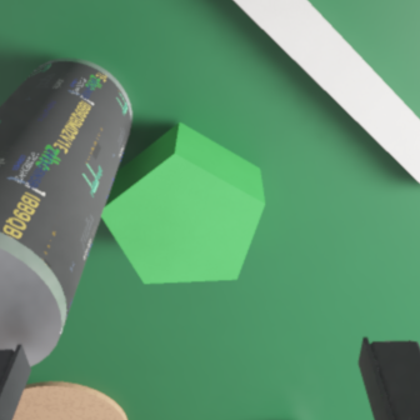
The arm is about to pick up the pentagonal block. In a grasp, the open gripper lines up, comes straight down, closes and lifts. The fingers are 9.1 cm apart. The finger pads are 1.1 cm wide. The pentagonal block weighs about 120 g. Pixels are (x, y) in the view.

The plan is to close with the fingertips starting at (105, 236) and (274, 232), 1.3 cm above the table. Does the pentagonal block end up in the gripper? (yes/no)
yes
